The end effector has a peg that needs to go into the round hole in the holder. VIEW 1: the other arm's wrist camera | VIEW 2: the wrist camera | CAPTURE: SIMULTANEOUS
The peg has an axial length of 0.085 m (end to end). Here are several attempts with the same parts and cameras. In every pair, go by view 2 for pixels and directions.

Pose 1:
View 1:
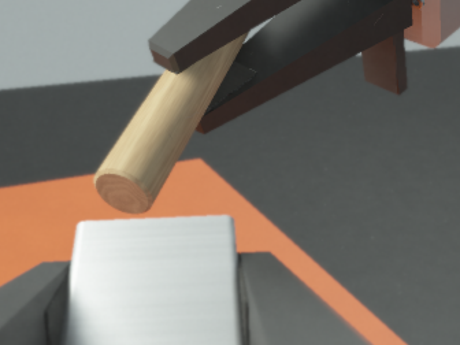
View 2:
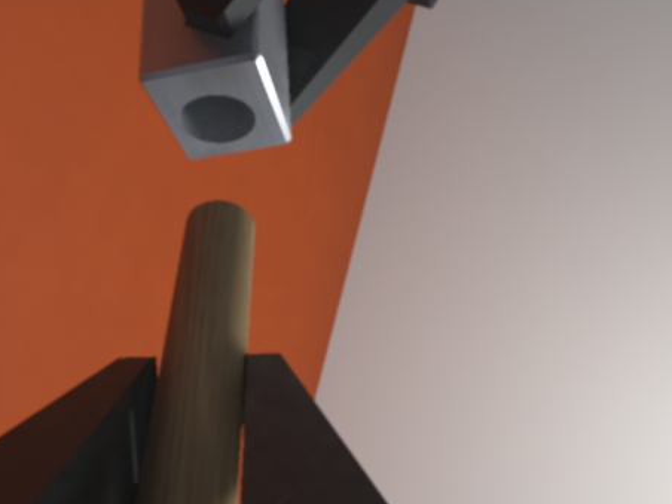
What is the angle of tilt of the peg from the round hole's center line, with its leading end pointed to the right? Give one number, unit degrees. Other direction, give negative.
4.6
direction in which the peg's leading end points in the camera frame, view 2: [0.02, -0.71, 0.71]
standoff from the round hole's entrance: 23 mm

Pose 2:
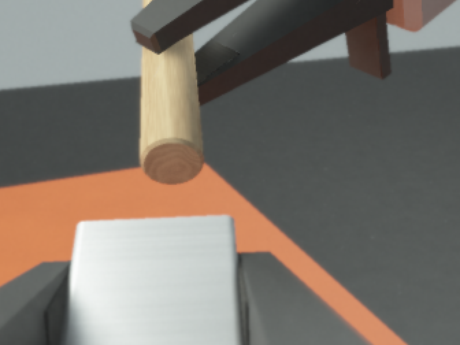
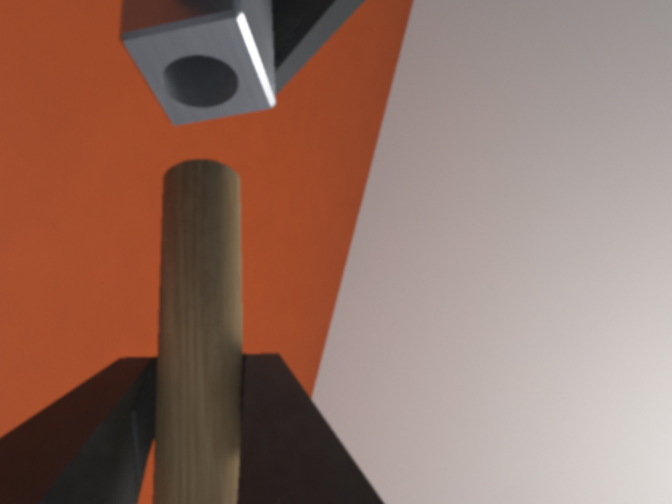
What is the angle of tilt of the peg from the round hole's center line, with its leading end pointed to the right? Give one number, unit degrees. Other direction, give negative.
-0.1
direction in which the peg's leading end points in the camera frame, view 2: [-0.03, -0.93, 0.36]
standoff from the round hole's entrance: 28 mm

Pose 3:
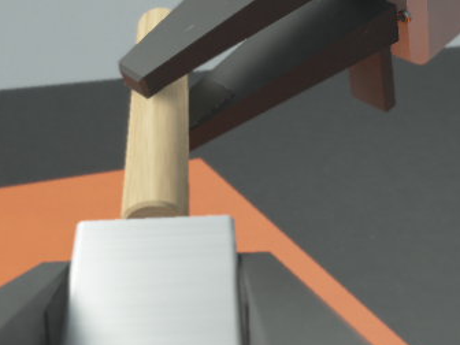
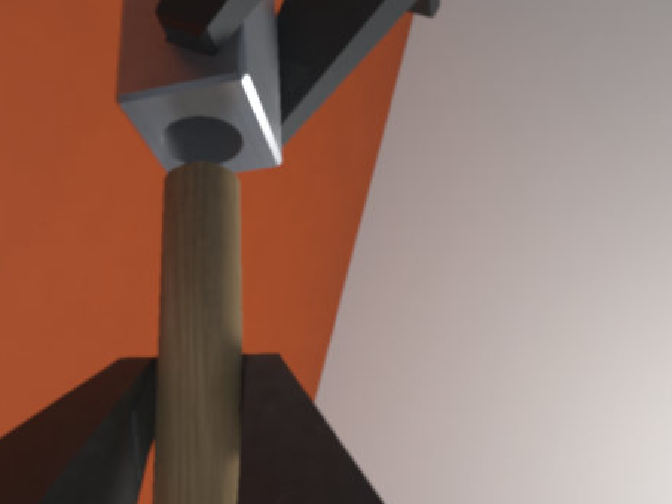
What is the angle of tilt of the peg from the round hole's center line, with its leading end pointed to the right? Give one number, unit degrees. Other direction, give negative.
0.0
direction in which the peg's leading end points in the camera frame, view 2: [-0.04, -0.92, 0.39]
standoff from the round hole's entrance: 10 mm

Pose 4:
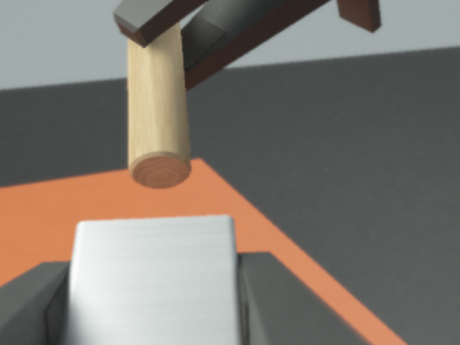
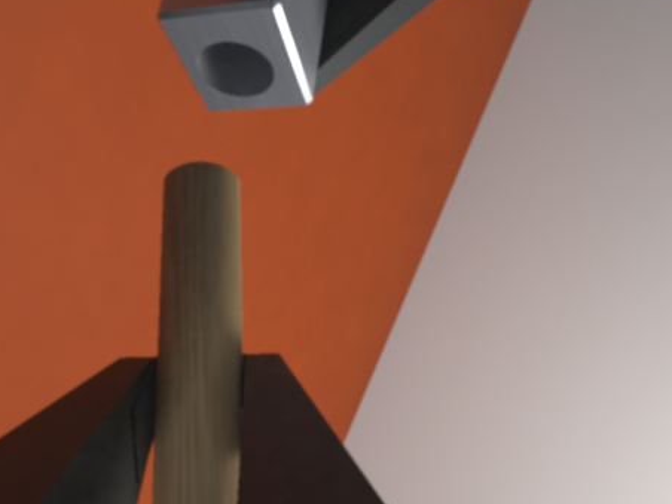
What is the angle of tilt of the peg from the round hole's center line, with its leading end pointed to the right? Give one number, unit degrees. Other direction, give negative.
-9.8
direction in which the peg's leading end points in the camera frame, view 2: [-0.04, -0.92, 0.39]
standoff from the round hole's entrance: 30 mm

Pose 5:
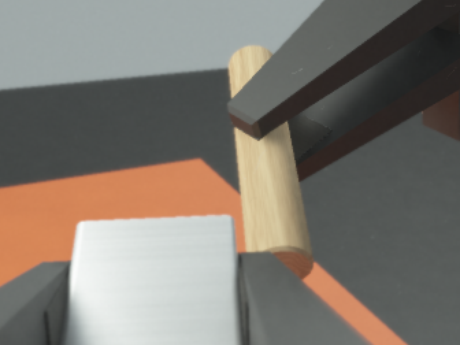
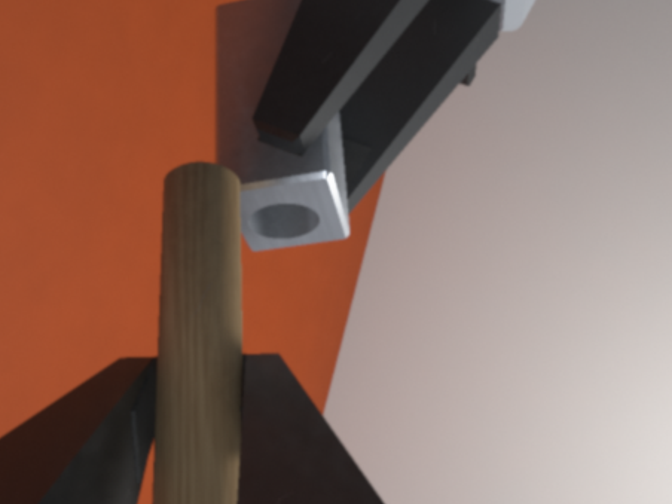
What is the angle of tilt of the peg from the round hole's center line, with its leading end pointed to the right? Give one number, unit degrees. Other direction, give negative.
0.0
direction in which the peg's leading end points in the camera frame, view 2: [-0.04, -0.92, 0.39]
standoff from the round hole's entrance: 4 mm

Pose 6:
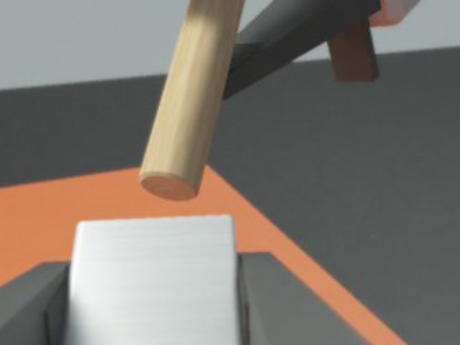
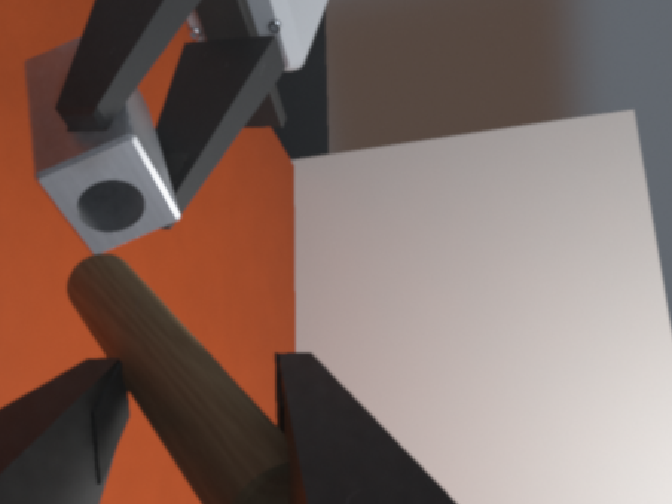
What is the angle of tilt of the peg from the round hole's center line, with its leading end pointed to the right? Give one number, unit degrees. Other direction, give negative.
-13.0
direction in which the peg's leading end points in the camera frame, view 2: [-0.49, -0.39, 0.78]
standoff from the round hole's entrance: 27 mm
